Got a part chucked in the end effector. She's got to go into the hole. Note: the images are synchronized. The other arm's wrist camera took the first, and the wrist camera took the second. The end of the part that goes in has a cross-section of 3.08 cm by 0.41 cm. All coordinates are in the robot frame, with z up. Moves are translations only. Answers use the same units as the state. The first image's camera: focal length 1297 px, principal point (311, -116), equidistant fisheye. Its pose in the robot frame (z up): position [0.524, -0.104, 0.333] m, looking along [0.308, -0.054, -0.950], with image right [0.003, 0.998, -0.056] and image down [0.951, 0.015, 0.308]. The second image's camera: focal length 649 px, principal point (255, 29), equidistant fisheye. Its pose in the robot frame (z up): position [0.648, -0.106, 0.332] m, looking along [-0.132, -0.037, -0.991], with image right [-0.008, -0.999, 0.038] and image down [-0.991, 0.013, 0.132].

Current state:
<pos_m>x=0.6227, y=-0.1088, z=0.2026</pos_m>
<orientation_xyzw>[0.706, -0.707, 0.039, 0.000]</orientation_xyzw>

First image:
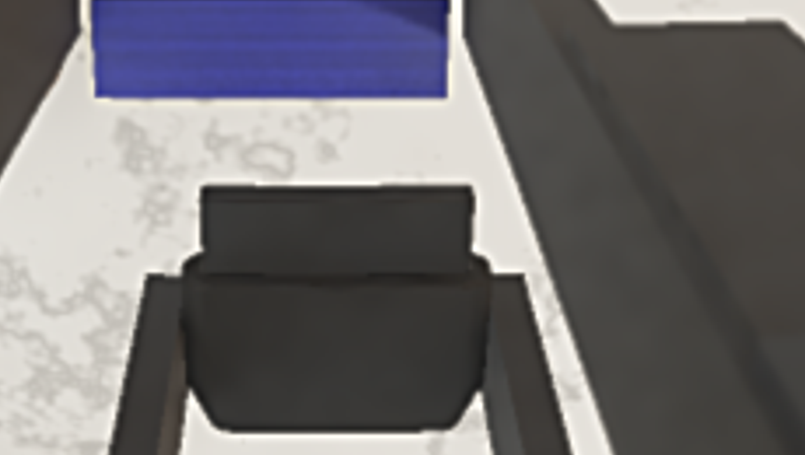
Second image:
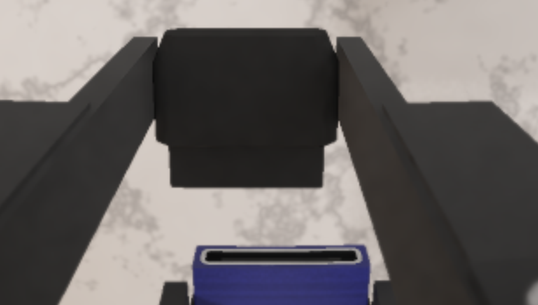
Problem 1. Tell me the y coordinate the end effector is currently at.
-0.1088

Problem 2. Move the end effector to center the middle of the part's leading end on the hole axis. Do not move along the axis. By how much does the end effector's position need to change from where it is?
x=-0.0002, y=-0.0069, z=0.0038

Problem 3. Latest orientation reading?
[0.706, -0.707, 0.039, 0.000]
